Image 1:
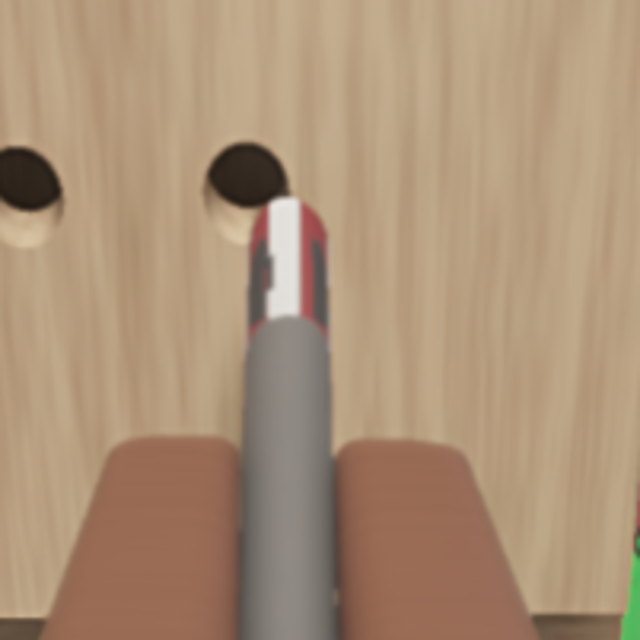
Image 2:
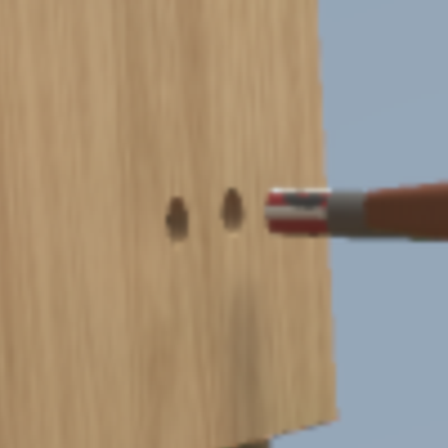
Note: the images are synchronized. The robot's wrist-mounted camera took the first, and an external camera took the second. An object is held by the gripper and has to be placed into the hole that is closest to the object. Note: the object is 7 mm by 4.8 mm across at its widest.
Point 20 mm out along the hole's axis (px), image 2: [342, 215]
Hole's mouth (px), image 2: [232, 213]
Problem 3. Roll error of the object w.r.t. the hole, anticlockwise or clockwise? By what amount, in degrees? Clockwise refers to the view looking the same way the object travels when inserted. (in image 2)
2° clockwise
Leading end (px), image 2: [273, 212]
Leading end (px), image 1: [287, 247]
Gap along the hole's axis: 5.8 mm
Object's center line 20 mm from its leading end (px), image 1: [287, 467]
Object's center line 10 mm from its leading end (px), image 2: [327, 214]
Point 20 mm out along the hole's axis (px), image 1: [243, 397]
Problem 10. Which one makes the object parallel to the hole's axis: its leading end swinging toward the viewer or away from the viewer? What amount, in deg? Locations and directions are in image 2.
0°
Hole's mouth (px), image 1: [246, 193]
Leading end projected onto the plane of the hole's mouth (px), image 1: [287, 193]
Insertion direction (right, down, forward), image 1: [0.04, -0.60, 0.80]
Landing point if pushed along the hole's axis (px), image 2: [242, 211]
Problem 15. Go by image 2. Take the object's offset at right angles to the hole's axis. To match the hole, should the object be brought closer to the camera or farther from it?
Closer
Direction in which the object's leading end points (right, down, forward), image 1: [0.05, -0.60, 0.80]
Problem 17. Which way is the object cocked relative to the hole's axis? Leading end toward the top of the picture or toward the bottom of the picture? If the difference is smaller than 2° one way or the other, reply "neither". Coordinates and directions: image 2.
neither
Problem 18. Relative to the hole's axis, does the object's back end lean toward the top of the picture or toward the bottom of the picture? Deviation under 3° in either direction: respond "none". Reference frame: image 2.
none
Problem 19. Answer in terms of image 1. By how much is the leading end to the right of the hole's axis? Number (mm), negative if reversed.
2.5
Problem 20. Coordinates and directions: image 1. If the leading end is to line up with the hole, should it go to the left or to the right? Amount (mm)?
2.5 mm left
